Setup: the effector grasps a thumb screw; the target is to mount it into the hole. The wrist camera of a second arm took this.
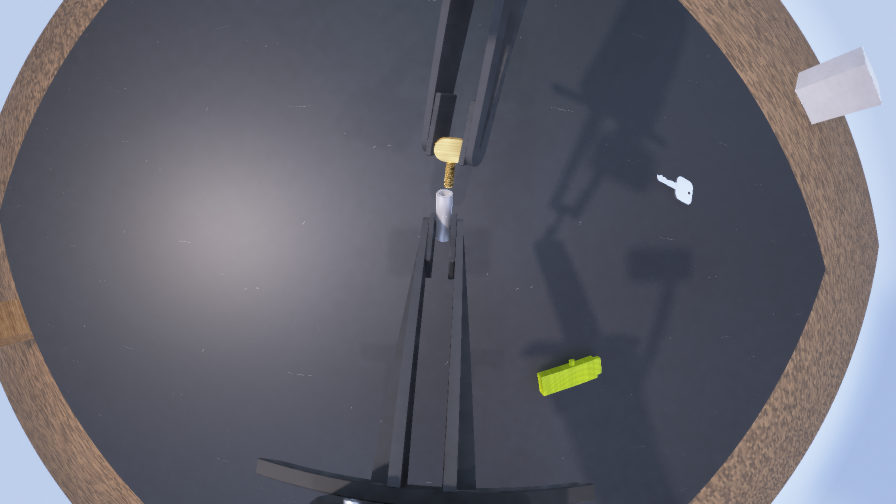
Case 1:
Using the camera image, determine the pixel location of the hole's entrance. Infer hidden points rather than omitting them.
(444, 193)
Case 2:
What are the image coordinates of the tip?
(448, 186)
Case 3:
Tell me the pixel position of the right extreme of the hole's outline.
(449, 193)
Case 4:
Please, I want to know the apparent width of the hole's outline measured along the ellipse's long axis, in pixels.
11 px
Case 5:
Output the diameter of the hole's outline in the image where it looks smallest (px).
5 px
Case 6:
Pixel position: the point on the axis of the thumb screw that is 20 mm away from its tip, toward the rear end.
(452, 143)
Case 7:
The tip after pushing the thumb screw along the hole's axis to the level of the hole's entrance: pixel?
(448, 190)
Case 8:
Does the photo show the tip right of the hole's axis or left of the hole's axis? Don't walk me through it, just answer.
Right
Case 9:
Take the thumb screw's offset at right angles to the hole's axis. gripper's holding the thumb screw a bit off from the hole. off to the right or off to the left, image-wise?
to the right
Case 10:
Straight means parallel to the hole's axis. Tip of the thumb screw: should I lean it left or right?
Right.
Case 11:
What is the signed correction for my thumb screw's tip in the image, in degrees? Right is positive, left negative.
3.2°
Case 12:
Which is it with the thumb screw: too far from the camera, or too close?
Too far from the camera, 2 mm.
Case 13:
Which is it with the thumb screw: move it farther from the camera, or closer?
Move it closer to the camera, 2 mm.
